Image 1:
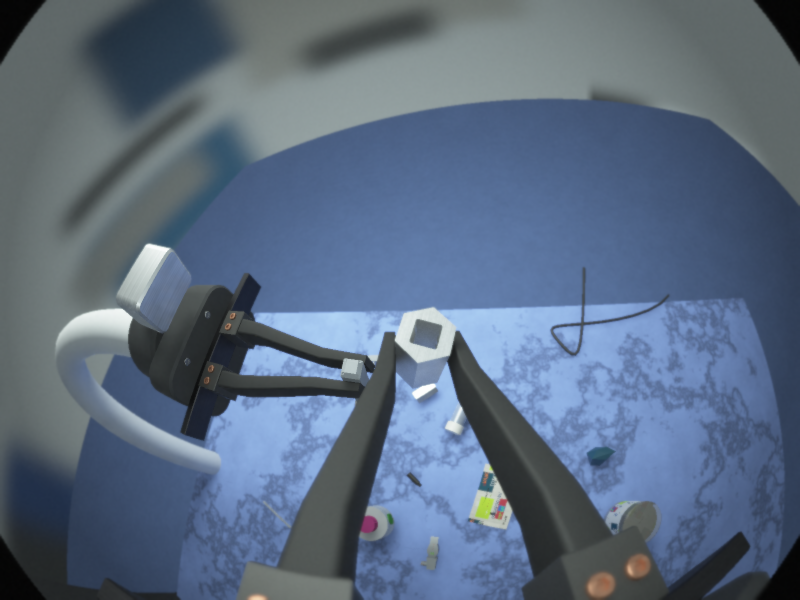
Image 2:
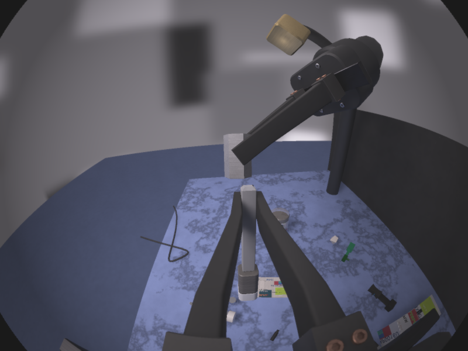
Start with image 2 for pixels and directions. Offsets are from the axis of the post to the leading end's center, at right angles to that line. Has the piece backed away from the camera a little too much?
Yes

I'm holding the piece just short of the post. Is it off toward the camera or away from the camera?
It's off away from the camera.

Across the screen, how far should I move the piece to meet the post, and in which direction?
7.2 mm to the right

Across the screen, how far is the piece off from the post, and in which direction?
7.2 mm to the left

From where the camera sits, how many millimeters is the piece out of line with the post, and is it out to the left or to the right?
7.2 mm, to the left
